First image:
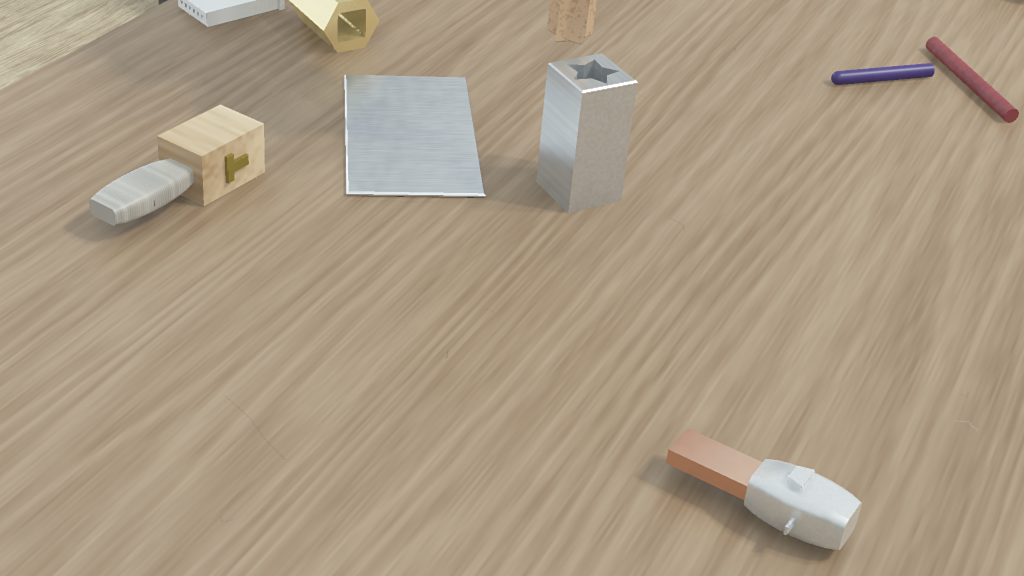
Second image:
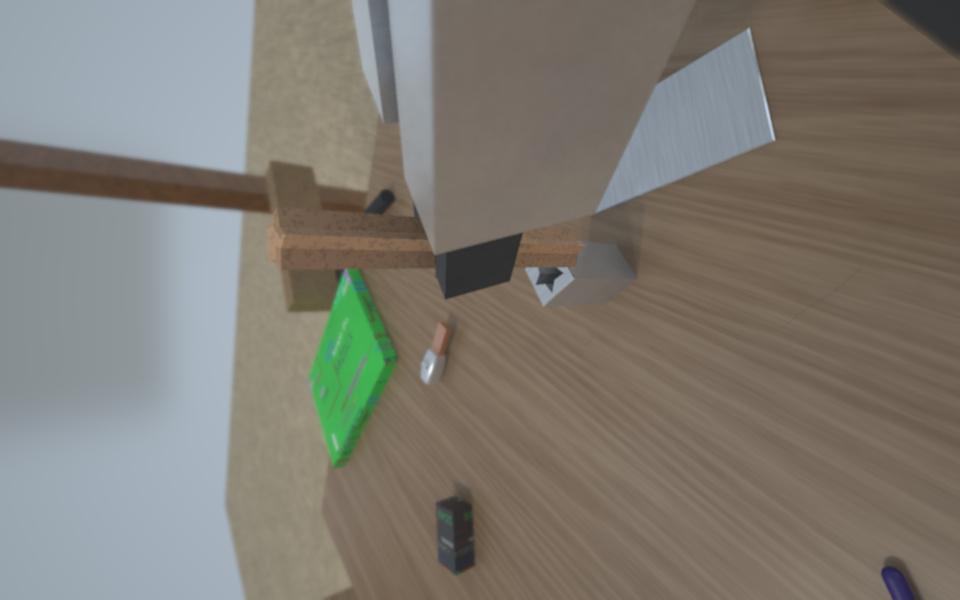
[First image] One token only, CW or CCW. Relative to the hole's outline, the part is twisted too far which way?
CCW
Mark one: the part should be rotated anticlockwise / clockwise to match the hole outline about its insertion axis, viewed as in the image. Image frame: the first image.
clockwise
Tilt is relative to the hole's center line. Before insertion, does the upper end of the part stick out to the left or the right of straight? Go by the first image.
right
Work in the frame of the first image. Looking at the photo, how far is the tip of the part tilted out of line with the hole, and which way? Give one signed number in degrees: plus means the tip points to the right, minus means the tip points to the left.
-2.1°
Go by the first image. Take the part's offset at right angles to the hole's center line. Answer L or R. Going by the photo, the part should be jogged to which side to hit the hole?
R
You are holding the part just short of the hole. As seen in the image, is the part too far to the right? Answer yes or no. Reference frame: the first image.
No
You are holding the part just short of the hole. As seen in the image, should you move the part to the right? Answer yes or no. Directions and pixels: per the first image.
Yes
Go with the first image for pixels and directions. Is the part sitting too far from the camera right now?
Yes
